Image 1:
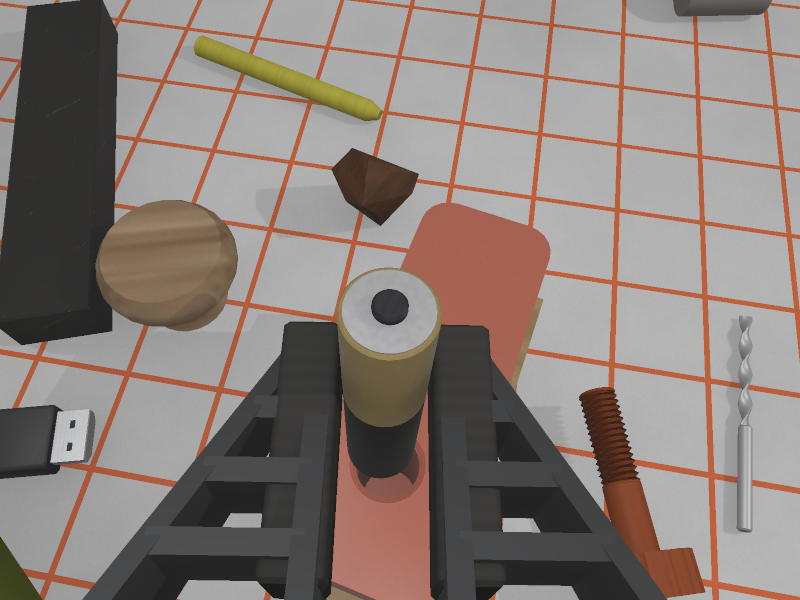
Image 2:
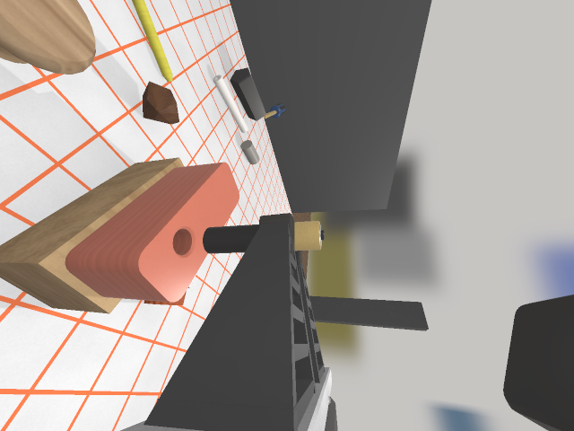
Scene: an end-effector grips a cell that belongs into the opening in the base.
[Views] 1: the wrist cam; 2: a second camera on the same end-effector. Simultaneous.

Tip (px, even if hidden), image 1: (380, 445)
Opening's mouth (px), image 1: (387, 464)
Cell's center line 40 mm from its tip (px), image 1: (388, 328)
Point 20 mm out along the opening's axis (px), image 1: (386, 432)
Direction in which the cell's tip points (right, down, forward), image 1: [-0.05, 0.50, 0.87]
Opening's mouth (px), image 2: (185, 241)
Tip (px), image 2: (209, 240)
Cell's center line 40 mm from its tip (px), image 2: (309, 235)
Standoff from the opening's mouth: 12 mm
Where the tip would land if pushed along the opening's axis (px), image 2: (183, 240)
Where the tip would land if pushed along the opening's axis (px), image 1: (382, 463)
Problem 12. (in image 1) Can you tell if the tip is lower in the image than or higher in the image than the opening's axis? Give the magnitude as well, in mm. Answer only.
0 mm
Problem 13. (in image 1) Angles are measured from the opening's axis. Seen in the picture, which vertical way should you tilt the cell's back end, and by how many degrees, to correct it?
Down, 3°
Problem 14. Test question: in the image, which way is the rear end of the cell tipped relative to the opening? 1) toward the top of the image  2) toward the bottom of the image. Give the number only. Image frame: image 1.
1
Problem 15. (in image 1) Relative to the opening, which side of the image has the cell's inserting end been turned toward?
Left
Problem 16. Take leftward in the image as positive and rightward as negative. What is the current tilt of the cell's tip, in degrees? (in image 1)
2°
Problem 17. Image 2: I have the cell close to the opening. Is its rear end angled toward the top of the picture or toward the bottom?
Top
